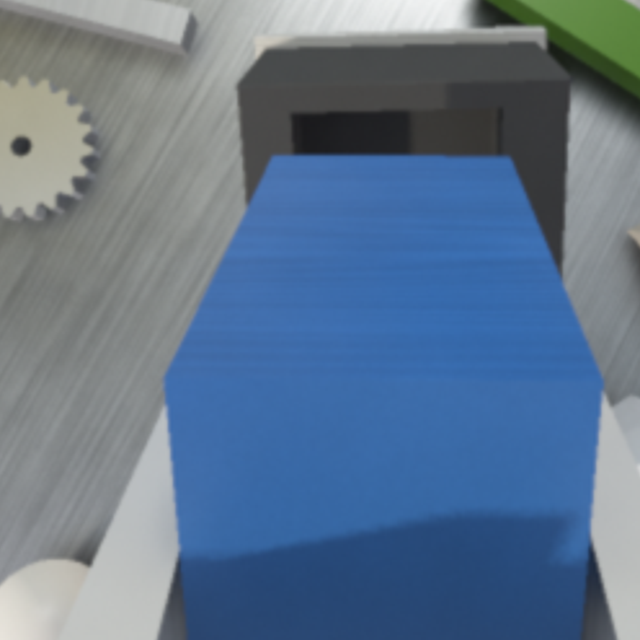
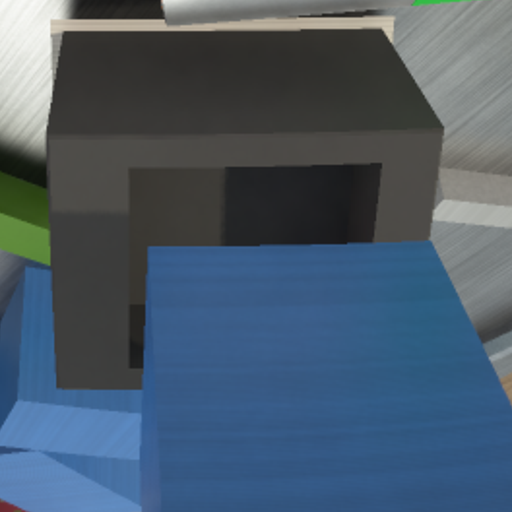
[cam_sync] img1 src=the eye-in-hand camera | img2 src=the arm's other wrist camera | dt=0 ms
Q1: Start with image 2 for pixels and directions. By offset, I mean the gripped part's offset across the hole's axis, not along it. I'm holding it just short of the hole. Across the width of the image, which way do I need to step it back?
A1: To the left.
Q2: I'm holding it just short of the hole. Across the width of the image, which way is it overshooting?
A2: To the right.
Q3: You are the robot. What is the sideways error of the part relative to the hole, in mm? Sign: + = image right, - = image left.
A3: +2.0 mm
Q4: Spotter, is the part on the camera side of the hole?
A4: Yes
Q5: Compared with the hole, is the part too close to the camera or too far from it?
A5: Too close
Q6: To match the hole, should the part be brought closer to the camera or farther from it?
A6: Farther
